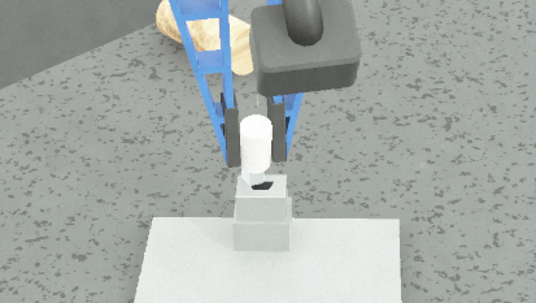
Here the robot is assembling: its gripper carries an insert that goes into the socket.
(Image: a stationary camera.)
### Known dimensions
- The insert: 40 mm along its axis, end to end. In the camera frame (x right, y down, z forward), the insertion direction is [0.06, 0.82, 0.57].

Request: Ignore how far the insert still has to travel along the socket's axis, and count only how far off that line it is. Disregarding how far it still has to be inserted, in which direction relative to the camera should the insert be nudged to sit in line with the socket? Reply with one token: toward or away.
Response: toward
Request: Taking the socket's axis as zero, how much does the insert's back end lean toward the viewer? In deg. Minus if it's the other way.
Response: 17.8
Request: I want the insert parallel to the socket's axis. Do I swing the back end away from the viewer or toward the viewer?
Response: Away
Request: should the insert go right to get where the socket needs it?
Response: yes
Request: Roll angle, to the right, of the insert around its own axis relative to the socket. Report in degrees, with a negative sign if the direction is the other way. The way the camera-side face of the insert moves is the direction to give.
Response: 21.6
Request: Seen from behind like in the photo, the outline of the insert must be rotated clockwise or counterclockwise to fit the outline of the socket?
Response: clockwise
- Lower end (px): x=254, y=179
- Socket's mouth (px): x=261, y=185
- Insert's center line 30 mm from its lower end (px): x=255, y=140
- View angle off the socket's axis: 55.6°
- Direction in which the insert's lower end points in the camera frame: [0.01, 0.61, 0.79]
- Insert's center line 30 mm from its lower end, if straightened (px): x=251, y=127
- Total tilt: 18.0°
